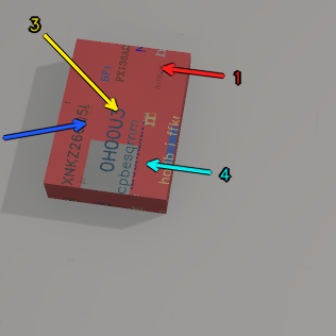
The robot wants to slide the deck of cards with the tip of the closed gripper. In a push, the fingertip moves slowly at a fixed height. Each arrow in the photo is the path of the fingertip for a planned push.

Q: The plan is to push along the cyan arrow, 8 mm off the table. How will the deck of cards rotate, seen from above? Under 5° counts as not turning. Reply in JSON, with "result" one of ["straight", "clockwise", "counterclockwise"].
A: {"result": "clockwise"}
